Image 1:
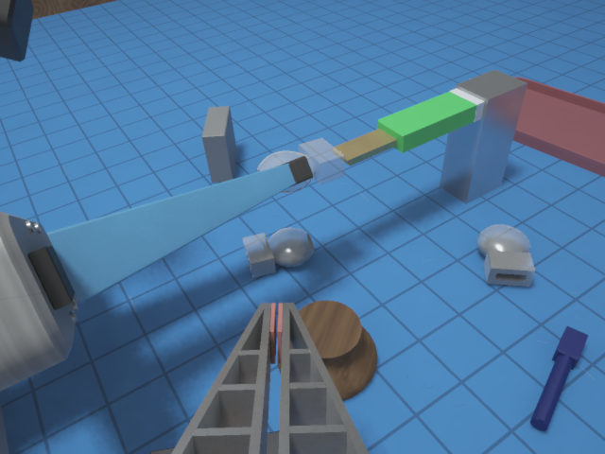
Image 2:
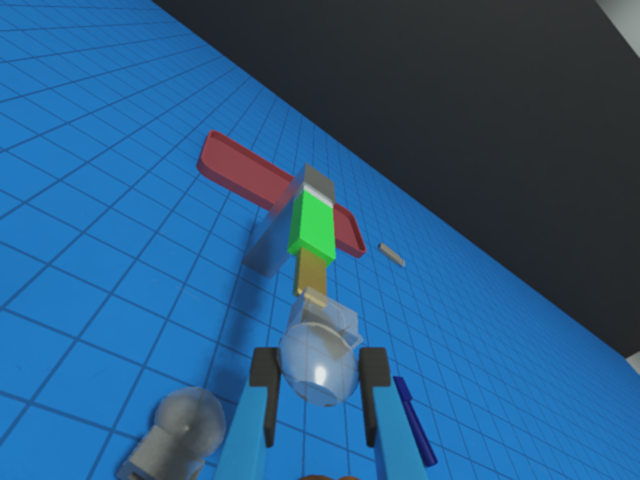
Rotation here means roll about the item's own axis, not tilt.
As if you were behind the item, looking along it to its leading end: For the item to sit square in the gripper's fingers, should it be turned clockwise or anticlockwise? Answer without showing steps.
anticlockwise
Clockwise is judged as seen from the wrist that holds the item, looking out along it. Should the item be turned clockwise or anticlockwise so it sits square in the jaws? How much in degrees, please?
31° anticlockwise
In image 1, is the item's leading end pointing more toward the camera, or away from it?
away
